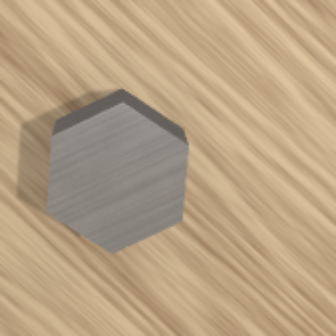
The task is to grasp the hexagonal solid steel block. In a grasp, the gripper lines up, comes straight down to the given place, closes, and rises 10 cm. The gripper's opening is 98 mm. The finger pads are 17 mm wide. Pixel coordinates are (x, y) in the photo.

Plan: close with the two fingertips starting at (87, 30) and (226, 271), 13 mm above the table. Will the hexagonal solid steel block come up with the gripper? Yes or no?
Yes
